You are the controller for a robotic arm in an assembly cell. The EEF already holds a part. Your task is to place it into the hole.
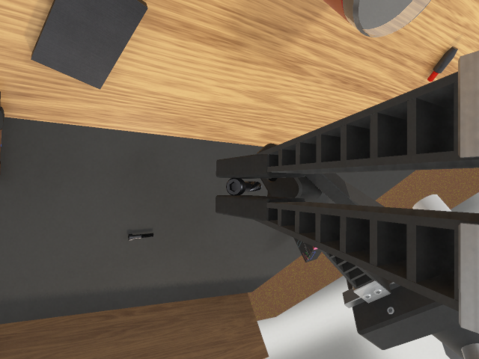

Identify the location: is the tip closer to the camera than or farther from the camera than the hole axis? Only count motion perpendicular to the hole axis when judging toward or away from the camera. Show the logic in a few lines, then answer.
Tip at (257, 186), hole at (271, 175)
Gap along the axis ≈ 8.9 mm
Pushed straight in, it lands at (266, 186)
Its miss has a component of 4.7 px farther from the camera
Scale that way ≈ 1.58 px/mm
Offset = 4.7 / 1.58 = 3.0 mm
So: Farther
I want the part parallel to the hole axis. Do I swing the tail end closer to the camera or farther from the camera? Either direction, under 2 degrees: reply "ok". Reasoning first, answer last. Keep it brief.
If it were straight, the part would be seen about 35° from end-on
It's seen about 20° from end-on
Its tail end leans 35 - 20 = 15° closer to the camera, so its tip points farther from the camera
So: Farther
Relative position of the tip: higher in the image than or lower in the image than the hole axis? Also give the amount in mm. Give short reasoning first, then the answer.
Tip at (257, 186), hole at (271, 175)
Gap along the axis ≈ 8.9 mm
Pushed straight in, it lands at (266, 186)
Its miss has a component of 11.2 px down in the image
Scale that way ≈ 1.86 px/mm
Offset = 11.2 / 1.86 = 6.0 mm
So: 6.0 mm lower
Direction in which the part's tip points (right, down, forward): [0.41, 0.01, 0.91]
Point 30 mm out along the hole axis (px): (236, 172)
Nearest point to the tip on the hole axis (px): (262, 174)
